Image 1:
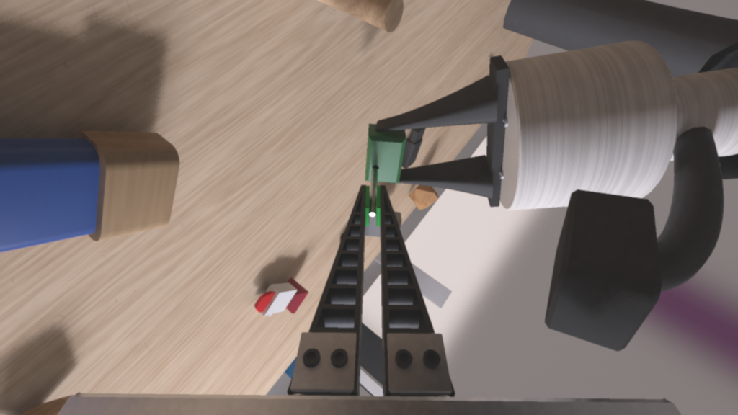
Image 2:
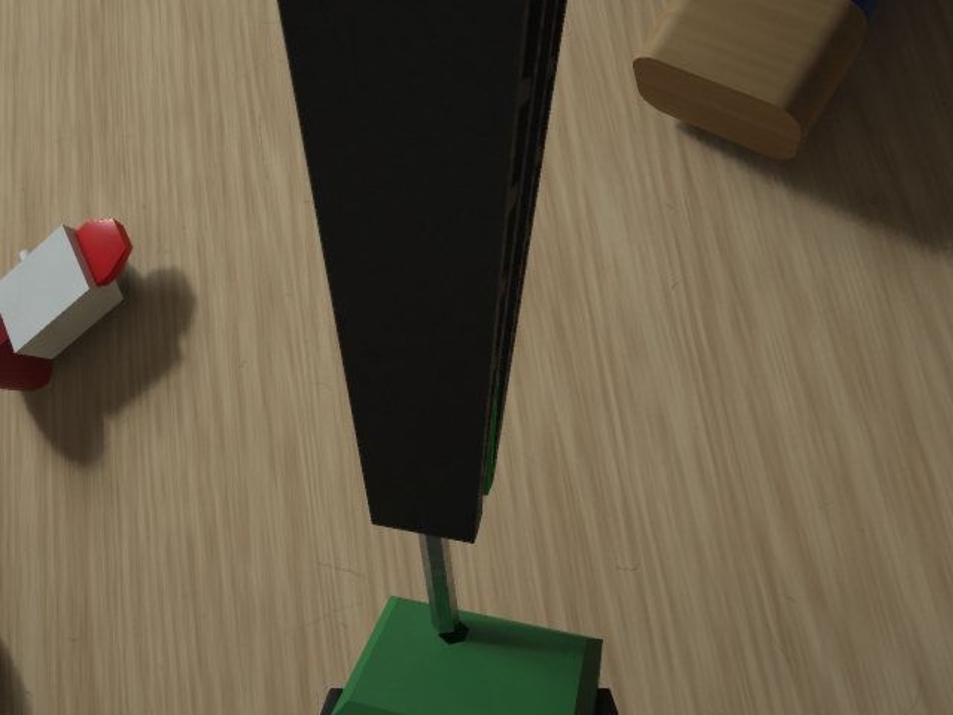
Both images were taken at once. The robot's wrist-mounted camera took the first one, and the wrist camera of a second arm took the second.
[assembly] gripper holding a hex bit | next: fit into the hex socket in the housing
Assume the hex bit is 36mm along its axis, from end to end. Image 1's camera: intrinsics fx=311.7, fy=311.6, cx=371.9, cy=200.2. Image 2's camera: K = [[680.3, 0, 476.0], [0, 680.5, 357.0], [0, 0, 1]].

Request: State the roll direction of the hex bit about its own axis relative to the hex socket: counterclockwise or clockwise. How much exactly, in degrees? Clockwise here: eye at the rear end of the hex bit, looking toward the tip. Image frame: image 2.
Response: clockwise, 6 degrees
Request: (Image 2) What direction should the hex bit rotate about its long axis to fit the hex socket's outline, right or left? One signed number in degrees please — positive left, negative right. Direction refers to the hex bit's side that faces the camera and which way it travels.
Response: -6
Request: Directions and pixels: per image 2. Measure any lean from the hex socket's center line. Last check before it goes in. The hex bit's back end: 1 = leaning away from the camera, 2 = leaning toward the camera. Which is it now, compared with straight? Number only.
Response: 1
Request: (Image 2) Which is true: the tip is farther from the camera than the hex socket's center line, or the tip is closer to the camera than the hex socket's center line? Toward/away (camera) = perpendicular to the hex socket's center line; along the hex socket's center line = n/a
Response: farther
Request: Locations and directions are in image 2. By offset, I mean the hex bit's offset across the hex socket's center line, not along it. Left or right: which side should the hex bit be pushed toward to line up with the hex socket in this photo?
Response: right
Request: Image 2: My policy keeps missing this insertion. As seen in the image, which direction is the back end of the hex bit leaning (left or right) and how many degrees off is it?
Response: Left, 3 degrees
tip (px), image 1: (374, 170)
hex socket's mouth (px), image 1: (375, 167)
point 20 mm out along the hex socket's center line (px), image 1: (375, 188)
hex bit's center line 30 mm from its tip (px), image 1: (372, 206)
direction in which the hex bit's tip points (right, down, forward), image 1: [0.04, -0.72, 0.69]
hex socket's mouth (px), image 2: (453, 631)
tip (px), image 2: (446, 624)
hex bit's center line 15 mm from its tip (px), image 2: (434, 542)
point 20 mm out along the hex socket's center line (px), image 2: (447, 524)
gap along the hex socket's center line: 0.1 cm
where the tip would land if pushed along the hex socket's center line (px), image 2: (446, 628)
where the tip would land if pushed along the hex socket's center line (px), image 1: (374, 169)
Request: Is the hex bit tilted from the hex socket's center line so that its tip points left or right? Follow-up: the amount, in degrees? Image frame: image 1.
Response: right, 2 degrees
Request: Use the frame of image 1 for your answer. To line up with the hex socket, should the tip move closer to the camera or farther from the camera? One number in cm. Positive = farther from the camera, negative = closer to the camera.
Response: -0.1
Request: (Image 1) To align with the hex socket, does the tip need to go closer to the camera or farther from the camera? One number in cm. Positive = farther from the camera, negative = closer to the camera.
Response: -0.1
